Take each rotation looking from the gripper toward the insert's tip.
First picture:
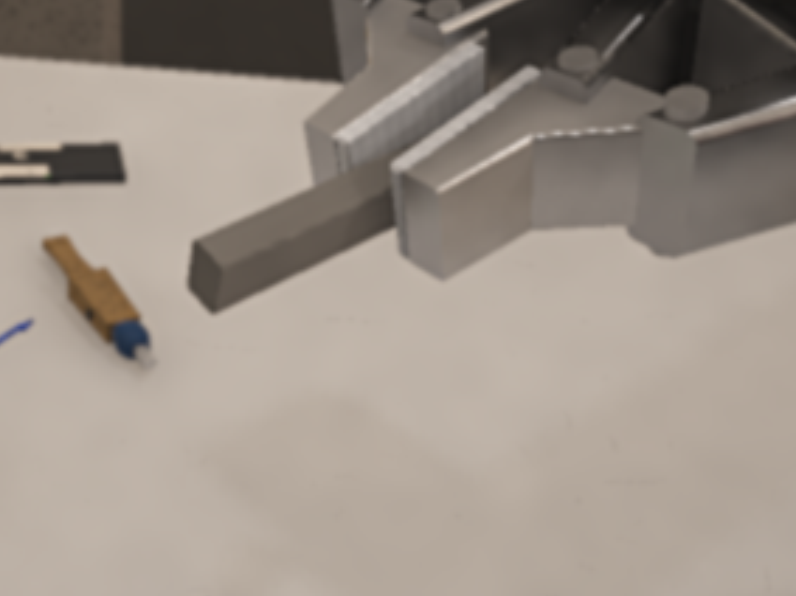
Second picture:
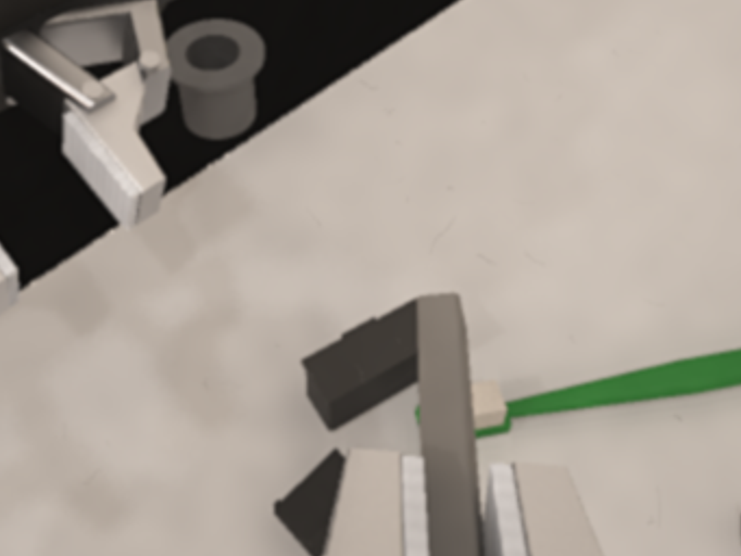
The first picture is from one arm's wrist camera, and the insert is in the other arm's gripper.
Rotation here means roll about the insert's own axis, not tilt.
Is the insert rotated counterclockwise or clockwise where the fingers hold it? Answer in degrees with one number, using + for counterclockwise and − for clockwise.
14
